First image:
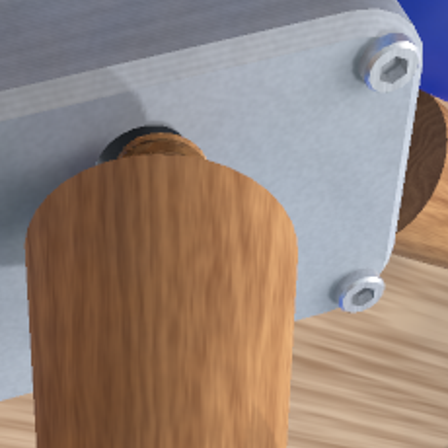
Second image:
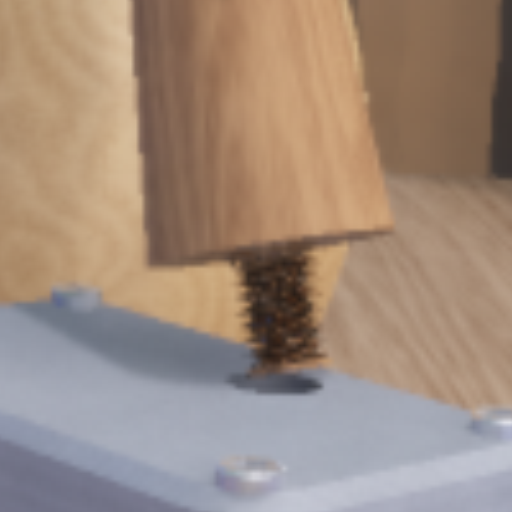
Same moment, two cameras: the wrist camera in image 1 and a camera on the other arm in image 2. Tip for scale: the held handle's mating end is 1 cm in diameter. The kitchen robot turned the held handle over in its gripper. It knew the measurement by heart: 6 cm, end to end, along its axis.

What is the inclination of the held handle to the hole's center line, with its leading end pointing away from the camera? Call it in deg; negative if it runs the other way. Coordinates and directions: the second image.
-13
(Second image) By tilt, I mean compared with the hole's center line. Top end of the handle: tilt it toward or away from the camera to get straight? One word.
toward
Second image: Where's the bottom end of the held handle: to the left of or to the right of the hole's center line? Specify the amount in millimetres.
1.6 mm right
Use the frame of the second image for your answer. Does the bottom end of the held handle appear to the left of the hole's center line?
no
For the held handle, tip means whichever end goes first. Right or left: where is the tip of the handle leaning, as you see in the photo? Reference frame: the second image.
right
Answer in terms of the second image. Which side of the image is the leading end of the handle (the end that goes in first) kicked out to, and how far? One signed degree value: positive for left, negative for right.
-12°
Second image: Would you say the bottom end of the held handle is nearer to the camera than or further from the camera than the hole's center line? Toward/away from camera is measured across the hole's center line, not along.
nearer
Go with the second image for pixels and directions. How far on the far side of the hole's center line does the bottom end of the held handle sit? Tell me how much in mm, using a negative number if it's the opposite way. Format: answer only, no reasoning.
-0.7
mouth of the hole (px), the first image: (142, 165)
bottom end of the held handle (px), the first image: (161, 166)
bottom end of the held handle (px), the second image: (289, 371)
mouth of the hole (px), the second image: (274, 383)
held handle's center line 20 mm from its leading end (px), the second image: (261, 182)
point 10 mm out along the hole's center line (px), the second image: (279, 290)
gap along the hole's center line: 1.5 mm
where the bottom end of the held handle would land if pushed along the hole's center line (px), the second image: (289, 385)
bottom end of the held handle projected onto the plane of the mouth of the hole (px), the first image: (157, 156)
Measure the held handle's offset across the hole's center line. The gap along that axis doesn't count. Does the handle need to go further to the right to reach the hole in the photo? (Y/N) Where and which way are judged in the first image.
N
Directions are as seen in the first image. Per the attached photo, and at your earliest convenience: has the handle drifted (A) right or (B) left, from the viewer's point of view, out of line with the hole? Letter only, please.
A
